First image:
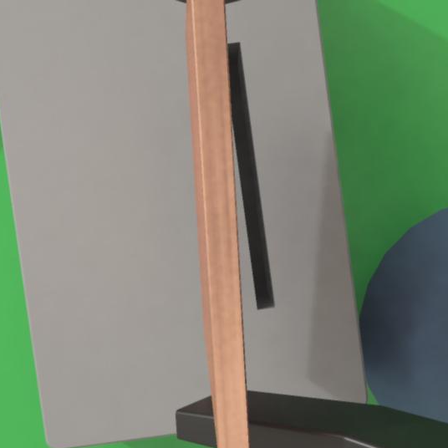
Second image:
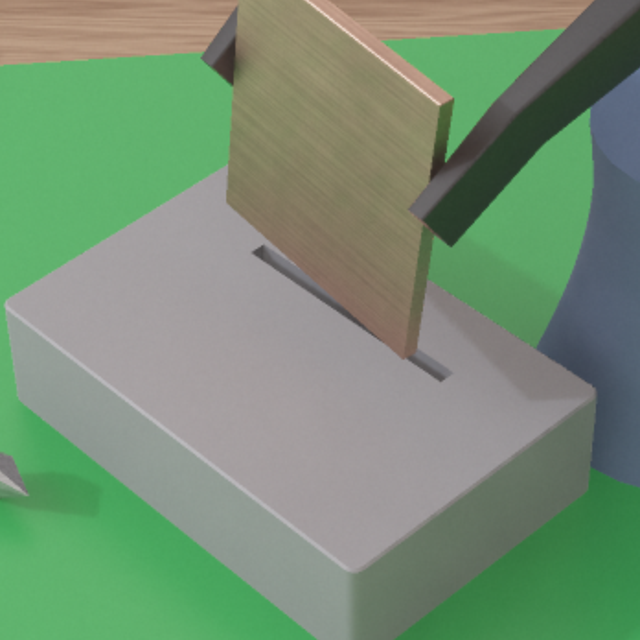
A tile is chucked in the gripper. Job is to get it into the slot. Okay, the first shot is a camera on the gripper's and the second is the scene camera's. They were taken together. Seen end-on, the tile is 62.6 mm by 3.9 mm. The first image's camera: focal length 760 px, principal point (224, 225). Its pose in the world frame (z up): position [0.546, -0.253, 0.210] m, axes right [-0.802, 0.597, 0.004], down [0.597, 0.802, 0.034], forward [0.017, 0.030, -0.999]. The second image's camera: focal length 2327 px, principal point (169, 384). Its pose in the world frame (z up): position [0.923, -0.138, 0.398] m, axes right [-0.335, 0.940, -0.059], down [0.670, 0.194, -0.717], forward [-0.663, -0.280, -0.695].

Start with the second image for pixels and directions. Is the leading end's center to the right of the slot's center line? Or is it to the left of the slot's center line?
Left

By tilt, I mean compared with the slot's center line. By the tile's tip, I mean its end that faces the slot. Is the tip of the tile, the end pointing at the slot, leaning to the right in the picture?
No

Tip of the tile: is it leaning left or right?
Left.

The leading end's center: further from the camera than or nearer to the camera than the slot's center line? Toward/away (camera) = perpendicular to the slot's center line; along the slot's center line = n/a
Nearer

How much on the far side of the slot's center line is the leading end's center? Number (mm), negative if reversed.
-7.7

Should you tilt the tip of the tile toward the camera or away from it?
toward

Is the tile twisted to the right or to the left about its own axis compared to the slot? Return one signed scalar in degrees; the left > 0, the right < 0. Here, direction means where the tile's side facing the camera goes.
4

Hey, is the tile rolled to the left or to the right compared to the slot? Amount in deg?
Left, 4 degrees

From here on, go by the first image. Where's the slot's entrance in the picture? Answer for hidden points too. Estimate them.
(248, 176)

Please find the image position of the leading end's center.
(203, 183)

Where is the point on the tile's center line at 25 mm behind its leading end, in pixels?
(207, 192)

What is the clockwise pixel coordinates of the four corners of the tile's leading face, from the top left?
(185, 33), (203, 32), (221, 327), (203, 328)

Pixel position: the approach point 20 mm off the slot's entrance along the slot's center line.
(252, 173)

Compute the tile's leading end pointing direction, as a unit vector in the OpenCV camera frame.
[-0.06, -0.11, 0.99]

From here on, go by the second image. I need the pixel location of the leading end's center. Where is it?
(318, 275)

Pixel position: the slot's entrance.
(349, 310)

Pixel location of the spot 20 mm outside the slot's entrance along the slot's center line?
(348, 245)

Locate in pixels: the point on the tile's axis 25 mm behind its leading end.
(326, 192)

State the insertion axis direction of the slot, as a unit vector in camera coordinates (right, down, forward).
[0.06, 0.72, 0.69]

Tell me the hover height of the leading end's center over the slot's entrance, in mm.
17.8 mm

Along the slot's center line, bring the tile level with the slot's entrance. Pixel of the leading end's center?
(319, 333)

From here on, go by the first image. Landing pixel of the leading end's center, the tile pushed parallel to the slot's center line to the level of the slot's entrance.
(205, 185)
